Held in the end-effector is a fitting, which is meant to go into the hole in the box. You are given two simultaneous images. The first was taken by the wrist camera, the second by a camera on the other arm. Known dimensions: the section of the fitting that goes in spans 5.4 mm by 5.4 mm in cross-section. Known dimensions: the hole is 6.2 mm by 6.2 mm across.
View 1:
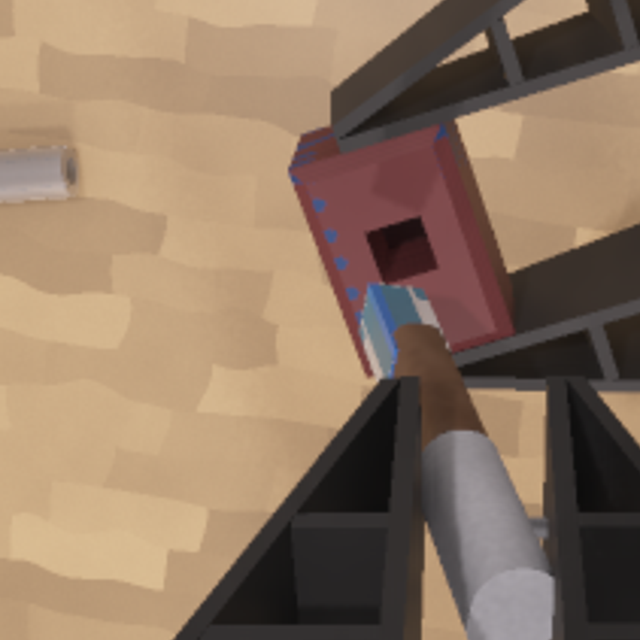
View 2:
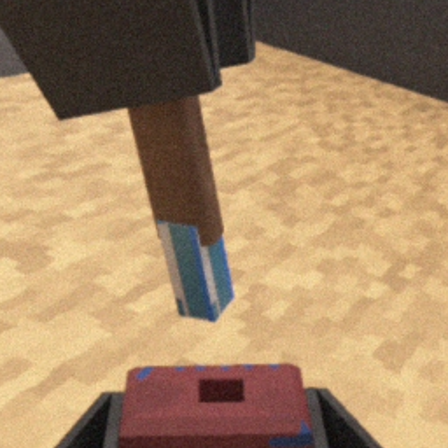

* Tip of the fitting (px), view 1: [390, 309]
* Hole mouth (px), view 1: [401, 250]
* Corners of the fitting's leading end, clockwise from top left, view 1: [368, 281], [422, 287], [411, 336], [358, 331]
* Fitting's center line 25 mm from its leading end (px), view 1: [441, 435]
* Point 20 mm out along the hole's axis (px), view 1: [392, 321]
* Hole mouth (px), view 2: [221, 390]
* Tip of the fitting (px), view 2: [206, 307]
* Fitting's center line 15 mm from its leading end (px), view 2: [185, 209]
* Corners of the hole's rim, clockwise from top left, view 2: [198, 379], [243, 378], [245, 401], [198, 402]
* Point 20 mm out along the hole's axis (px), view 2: [218, 252]
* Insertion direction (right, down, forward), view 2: [0.02, 0.88, 0.48]
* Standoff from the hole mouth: 12 mm
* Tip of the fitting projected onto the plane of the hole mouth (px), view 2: [208, 385]
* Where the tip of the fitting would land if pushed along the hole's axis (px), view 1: [395, 268]
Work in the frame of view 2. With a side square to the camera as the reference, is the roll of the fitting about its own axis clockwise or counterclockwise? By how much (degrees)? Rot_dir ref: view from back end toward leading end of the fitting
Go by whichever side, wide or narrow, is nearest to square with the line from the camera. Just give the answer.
36° clockwise
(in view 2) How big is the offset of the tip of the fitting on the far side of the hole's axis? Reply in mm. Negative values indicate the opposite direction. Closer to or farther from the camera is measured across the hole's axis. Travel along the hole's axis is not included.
1
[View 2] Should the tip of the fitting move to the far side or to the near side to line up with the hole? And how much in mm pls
1 mm to the near side
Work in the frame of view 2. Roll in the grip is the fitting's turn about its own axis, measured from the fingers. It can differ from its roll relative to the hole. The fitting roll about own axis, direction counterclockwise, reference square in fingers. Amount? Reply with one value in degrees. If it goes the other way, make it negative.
-13
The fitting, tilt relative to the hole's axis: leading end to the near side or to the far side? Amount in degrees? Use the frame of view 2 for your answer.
11° to the far side
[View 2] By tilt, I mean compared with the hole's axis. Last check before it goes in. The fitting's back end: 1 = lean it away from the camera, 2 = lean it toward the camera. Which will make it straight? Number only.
1
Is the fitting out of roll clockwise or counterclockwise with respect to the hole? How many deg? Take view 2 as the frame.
30° clockwise
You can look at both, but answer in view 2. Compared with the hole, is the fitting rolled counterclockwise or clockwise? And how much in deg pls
30° clockwise
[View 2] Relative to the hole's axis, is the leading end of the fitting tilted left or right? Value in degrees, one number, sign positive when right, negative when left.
9
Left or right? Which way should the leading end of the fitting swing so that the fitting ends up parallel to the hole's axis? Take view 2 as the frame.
Left
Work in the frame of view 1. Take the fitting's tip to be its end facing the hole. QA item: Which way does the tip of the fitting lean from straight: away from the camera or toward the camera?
The tip leans 3° toward the camera.
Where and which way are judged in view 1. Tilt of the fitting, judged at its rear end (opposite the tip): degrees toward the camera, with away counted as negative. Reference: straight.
-3°
